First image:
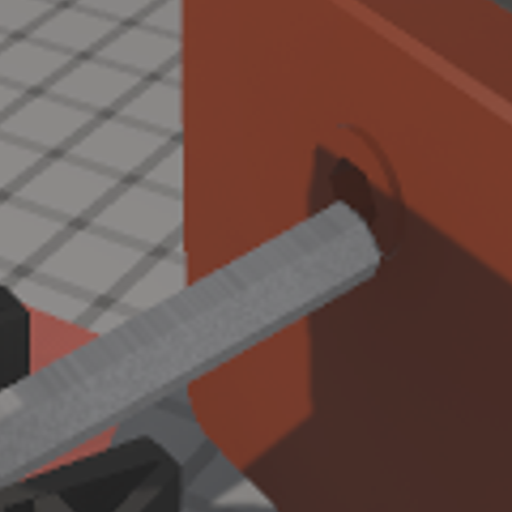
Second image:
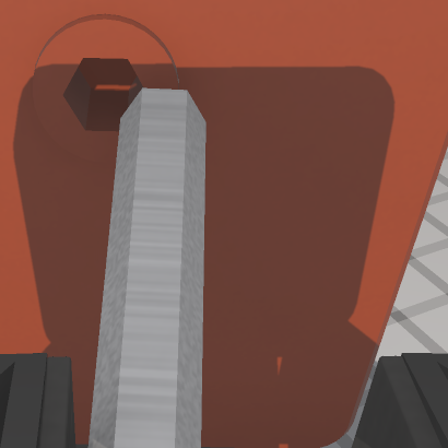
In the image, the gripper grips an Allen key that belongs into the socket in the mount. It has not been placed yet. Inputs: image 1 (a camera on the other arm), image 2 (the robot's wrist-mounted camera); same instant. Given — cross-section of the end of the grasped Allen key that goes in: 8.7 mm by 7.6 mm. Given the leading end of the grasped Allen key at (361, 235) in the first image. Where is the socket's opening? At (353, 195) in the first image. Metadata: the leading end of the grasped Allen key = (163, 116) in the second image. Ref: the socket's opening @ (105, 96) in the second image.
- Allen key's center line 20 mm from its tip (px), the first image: (198, 329)
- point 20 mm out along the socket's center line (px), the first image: (192, 252)
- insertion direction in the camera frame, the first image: [0.81, -0.26, 0.53]
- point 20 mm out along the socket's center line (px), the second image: (96, 199)
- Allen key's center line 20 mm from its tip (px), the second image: (154, 270)
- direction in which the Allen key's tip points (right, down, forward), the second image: [0.06, -0.86, 0.50]
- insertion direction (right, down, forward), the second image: [0.02, -0.72, 0.70]
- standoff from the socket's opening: 3 mm
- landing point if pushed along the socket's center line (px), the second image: (163, 102)
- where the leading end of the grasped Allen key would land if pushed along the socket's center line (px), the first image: (386, 226)

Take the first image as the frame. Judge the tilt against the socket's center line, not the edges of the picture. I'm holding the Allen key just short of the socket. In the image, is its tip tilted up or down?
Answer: Up

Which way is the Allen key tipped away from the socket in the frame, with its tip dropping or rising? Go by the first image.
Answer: rising

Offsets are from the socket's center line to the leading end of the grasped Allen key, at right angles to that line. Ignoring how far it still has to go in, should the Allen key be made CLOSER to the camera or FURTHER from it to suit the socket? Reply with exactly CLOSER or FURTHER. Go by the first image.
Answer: FURTHER

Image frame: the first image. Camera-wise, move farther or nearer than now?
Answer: Farther

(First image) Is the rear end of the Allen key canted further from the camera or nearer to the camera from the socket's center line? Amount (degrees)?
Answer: further, 11°

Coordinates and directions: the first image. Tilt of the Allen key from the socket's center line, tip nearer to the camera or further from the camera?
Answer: nearer

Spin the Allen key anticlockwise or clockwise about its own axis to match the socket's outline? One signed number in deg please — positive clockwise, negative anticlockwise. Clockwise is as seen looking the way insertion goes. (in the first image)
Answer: 0

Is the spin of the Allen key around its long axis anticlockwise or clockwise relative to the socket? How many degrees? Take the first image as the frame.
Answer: 0°

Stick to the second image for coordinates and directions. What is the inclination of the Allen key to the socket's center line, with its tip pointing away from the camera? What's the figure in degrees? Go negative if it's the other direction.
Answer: -14

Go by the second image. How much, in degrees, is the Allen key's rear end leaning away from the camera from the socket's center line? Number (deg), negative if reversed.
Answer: 14

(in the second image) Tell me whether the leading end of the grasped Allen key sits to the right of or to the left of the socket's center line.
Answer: right
